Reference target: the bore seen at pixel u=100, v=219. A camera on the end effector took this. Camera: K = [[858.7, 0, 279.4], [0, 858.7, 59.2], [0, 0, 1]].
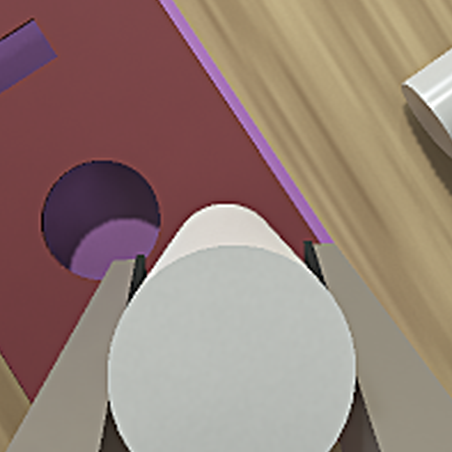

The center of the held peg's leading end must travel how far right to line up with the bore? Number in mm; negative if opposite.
-25.9
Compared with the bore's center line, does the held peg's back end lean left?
no
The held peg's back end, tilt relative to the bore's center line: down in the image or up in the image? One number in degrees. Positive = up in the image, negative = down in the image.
0
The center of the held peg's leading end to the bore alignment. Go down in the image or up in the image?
up
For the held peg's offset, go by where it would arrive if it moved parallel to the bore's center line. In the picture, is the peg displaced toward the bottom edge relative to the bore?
Yes
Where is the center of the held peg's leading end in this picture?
(225, 258)
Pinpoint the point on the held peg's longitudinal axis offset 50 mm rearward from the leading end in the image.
(227, 293)
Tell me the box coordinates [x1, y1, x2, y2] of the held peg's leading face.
[171, 203, 278, 313]
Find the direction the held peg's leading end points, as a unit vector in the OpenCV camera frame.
[-0.07, 0.13, 0.99]
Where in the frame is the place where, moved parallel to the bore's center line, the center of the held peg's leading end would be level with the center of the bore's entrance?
(226, 255)
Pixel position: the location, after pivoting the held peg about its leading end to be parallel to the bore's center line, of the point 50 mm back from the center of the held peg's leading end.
(210, 296)
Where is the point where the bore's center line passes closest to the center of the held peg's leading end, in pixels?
(95, 221)
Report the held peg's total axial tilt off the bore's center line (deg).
3 deg
